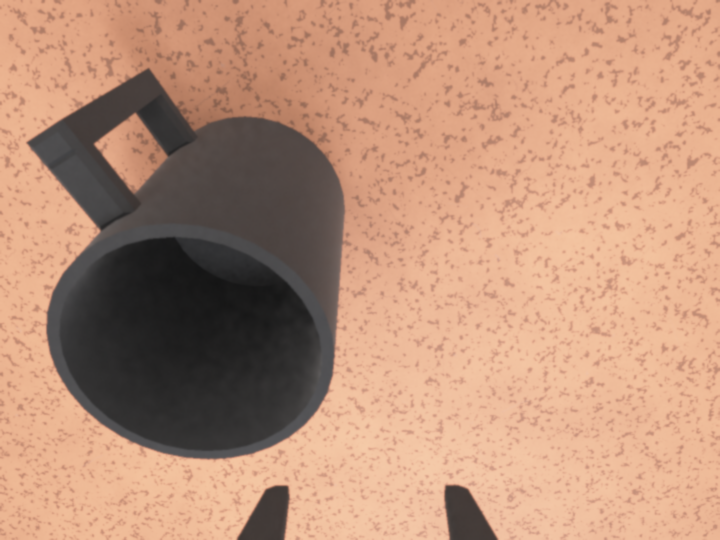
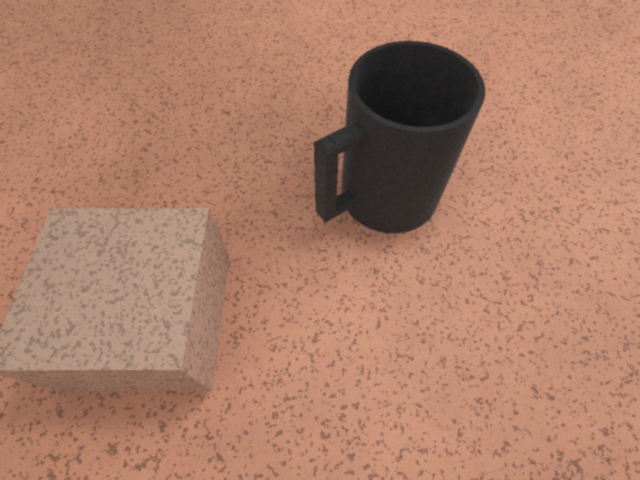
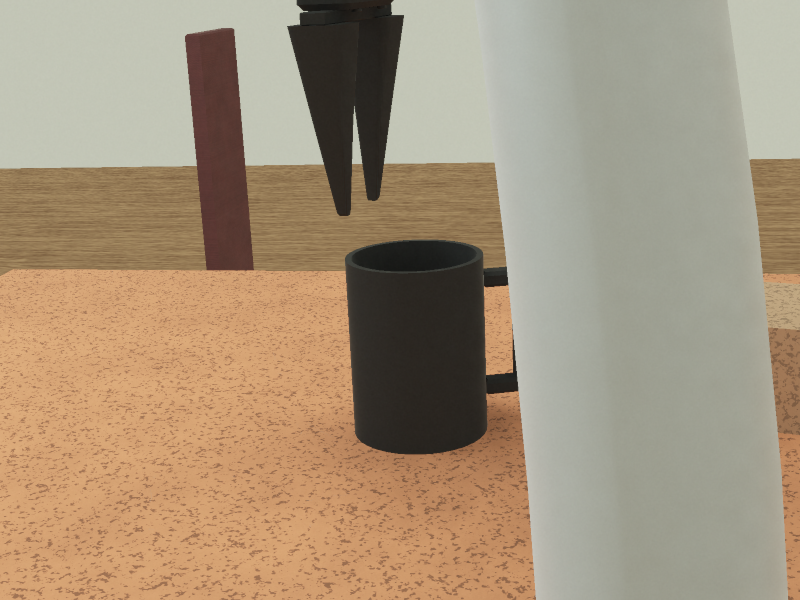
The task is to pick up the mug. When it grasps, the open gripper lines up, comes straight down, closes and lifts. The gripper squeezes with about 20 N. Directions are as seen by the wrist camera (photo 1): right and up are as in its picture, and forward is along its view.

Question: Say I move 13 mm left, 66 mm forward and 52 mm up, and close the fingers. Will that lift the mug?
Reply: Yes

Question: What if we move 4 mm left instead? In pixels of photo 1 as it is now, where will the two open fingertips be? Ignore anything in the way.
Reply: (270, 492) and (424, 491)

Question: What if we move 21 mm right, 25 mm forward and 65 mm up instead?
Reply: (377, 216) and (508, 215)

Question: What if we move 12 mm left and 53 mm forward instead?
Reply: (269, 431) and (381, 430)

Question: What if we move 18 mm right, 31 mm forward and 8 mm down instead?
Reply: (369, 480) and (496, 480)

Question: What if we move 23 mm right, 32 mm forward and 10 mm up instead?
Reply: (386, 414) and (512, 413)

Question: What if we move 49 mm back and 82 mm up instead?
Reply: (251, 54) and (490, 52)

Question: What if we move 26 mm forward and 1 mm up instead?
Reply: (300, 452) and (430, 452)
